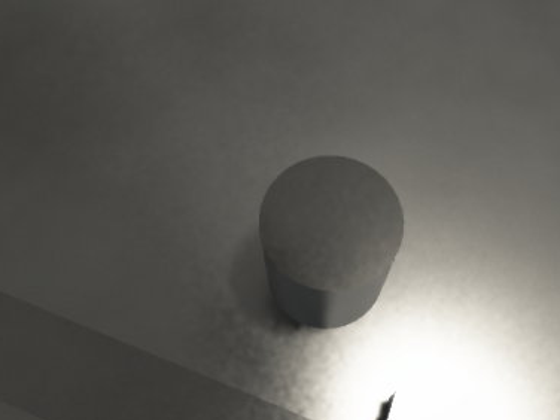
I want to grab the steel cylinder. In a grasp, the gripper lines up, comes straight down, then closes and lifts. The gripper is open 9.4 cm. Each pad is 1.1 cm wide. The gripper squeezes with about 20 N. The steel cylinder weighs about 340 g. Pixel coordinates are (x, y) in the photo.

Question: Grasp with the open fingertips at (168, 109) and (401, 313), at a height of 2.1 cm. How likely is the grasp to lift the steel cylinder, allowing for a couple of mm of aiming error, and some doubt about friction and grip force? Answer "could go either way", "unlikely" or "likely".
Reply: likely
